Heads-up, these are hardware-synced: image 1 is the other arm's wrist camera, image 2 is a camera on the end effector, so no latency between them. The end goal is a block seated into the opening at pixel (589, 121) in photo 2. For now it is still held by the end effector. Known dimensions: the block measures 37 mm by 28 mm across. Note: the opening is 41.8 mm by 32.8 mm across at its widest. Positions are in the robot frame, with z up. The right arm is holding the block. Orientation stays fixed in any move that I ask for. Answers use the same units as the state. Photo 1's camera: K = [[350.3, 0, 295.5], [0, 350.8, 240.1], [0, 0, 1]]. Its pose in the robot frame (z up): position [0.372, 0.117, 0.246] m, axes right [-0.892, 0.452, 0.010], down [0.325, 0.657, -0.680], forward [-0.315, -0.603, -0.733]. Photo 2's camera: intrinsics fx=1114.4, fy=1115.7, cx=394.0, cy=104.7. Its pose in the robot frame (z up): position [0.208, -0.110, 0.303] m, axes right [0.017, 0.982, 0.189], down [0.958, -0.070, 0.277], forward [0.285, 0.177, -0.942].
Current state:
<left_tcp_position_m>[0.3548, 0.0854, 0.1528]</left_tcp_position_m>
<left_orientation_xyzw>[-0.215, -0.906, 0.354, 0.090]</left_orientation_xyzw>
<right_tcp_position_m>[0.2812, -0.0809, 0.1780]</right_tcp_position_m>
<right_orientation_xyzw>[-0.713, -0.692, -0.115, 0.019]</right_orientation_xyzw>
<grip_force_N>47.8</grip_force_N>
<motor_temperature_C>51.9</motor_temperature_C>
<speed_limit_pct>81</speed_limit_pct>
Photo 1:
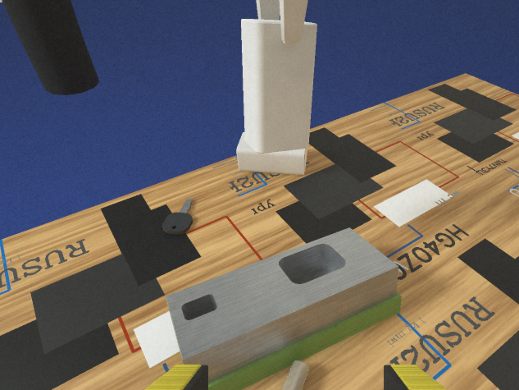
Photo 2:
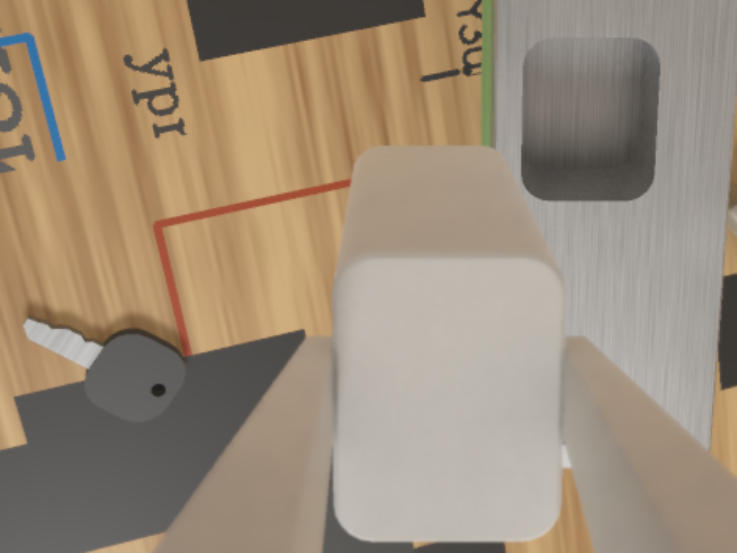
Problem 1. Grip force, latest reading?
47.8 N
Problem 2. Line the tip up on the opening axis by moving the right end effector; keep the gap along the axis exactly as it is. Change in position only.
[0.0000, 0.0358, 0.0090]
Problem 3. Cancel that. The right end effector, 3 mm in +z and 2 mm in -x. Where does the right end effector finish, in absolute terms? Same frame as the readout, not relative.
[0.2792, -0.0809, 0.1810]
